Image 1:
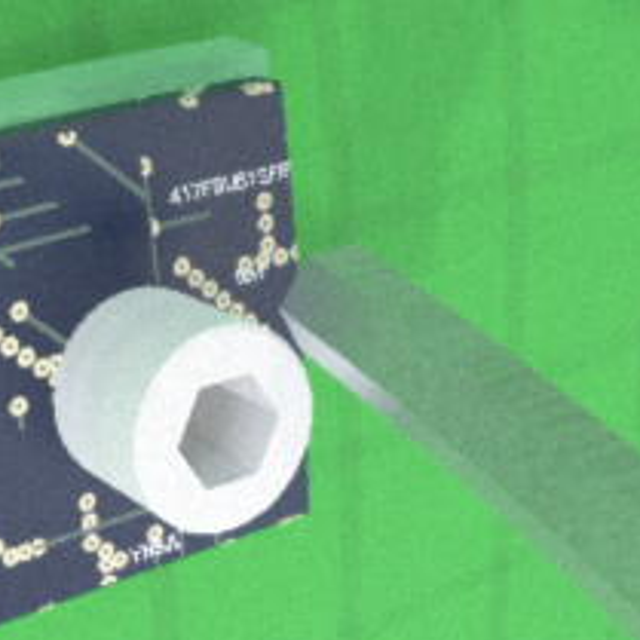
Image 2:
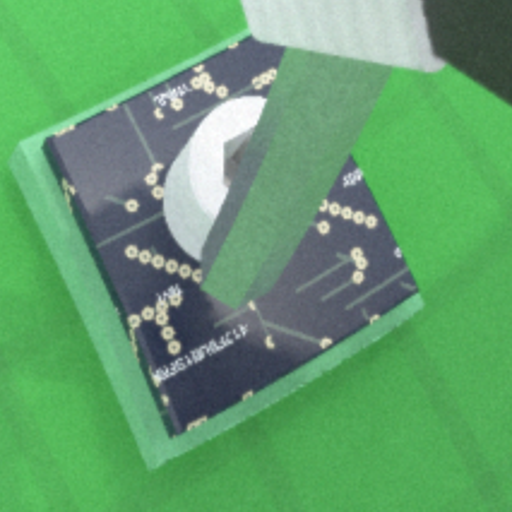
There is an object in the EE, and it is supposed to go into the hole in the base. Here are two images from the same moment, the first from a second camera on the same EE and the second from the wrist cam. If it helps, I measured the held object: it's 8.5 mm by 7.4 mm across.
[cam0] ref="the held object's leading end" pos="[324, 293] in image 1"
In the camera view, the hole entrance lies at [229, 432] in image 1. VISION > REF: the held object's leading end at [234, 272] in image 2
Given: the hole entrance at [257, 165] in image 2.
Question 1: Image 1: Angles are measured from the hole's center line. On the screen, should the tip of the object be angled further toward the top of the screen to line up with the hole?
No
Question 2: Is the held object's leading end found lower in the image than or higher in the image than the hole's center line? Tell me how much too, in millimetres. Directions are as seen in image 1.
higher, 11.7 mm
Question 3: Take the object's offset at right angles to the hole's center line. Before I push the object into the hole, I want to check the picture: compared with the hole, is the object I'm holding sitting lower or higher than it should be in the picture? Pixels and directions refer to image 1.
higher
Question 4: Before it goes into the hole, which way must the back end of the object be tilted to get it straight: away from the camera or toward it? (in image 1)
The back end must be tilted 5° toward the camera.
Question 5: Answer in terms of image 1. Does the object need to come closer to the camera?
Yes.
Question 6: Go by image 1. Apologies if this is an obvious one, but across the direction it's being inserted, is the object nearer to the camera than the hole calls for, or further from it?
further
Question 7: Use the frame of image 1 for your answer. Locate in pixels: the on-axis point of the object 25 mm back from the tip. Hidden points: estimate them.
[575, 491]
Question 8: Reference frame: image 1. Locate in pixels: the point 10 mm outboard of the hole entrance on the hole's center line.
[319, 481]
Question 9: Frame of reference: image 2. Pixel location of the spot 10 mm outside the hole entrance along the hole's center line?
[288, 129]
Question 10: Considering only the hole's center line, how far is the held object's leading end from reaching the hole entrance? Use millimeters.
1.3 mm
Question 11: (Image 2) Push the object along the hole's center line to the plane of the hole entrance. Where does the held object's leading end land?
[230, 275]
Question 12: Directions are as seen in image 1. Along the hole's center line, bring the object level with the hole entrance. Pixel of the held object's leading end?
[312, 289]
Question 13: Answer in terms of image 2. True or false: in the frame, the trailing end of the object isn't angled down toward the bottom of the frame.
True
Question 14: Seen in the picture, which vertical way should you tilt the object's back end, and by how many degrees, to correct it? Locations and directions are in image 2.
Down, 12°
